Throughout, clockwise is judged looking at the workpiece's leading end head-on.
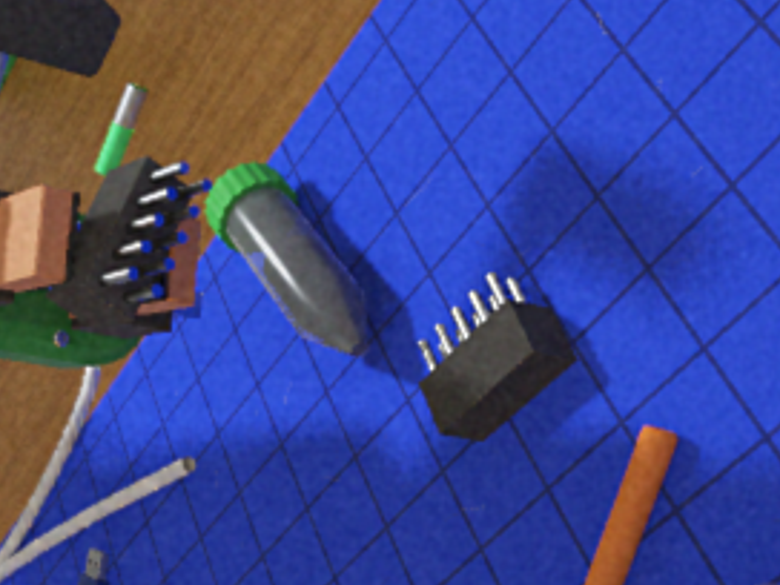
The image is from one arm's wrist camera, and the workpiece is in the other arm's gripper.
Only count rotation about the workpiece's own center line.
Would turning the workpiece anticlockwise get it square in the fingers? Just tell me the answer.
yes

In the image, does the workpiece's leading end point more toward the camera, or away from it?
toward

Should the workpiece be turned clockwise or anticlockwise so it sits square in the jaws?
anticlockwise
